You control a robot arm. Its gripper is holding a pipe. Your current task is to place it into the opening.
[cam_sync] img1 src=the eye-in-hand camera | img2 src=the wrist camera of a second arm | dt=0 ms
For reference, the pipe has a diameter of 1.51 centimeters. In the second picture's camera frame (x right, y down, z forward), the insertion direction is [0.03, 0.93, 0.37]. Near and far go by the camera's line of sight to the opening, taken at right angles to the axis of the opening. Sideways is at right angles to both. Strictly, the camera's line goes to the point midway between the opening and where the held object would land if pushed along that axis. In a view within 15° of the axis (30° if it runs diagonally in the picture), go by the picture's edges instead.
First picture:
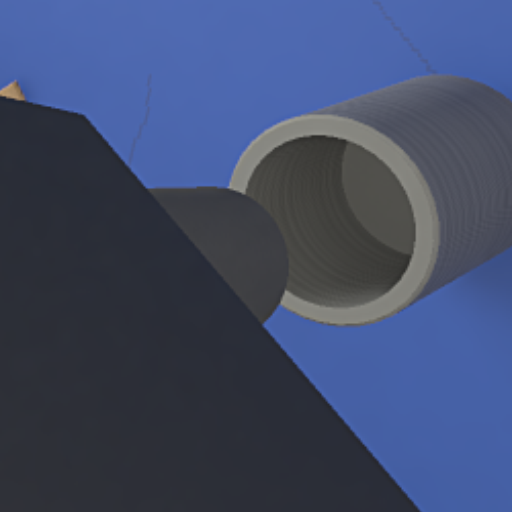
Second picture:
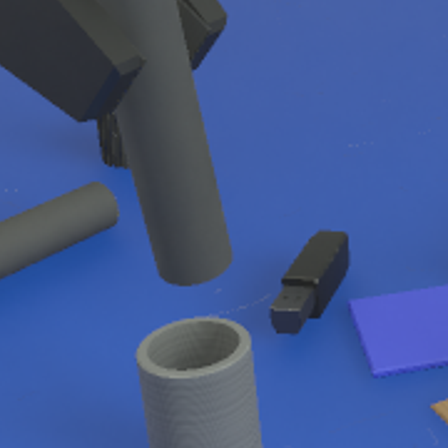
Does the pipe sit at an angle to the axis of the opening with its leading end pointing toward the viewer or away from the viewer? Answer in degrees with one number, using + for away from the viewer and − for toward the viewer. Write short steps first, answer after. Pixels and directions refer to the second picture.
If it were straight, the pipe would be seen about 63° from end-on
It's seen about 54° from end-on
Its back end leans 63 - 54 = 9° toward the viewer, so its leading end points away from the viewer
Answer: +9
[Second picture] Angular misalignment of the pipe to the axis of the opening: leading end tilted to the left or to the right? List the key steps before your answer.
Leading end at (195, 261)
50 mm back along its center line: (141, 42)
If it were straight, that would be at (165, 22)
The difference has a component of 26.6 px to the left
At about 5.66 px/mm, that's 26.6 / 5.66 = 4.7 mm
Its back end leans asin(4.7 / 50) = 5° that way, so its leading end points to the right
Answer: Right
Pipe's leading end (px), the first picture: (214, 262)
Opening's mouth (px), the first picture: (325, 222)
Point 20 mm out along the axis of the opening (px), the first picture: (230, 264)
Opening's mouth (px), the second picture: (193, 345)
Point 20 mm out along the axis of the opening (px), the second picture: (182, 258)
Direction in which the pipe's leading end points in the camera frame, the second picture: [0.07, 0.84, 0.53]
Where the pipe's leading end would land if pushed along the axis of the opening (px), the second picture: (205, 343)
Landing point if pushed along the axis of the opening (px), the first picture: (304, 222)
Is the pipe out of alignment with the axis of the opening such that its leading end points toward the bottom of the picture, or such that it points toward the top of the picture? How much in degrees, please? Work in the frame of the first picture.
8° down
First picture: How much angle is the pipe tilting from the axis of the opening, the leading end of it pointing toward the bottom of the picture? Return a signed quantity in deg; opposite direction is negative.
+8
